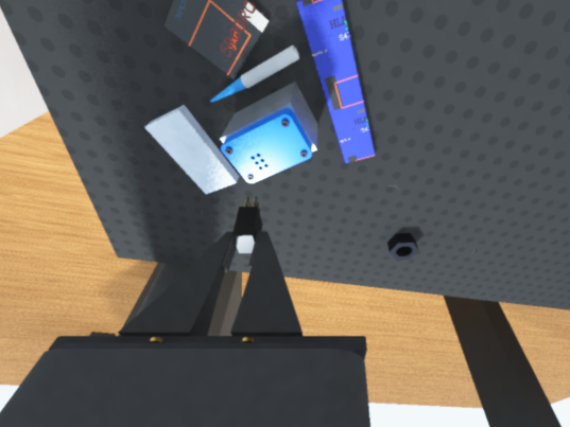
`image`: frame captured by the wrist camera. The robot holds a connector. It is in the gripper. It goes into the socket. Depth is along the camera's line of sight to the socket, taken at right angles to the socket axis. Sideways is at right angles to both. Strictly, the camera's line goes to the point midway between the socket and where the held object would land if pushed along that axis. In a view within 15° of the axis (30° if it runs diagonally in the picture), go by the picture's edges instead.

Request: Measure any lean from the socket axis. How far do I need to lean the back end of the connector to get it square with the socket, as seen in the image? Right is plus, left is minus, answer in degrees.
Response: -3°
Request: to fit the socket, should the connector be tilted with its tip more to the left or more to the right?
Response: right
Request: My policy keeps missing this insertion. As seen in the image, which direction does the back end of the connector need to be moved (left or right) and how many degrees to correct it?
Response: Left, 3 degrees
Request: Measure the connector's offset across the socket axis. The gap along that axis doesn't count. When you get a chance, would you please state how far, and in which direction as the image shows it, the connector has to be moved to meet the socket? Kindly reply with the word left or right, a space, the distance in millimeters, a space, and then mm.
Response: left 4.3 mm
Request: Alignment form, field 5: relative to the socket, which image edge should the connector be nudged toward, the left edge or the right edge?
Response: Left edge
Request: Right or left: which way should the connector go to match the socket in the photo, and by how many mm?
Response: Left, 4.3 mm
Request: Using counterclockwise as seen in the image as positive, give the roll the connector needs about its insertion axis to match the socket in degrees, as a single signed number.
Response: 26
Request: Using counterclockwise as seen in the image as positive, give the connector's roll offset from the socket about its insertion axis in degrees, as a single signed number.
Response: -26
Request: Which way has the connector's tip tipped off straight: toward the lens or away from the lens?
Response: Toward the lens, by 3°.
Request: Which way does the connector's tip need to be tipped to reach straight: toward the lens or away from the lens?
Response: Away from the lens, by 3°.
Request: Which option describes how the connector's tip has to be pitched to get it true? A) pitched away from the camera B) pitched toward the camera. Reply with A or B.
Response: A
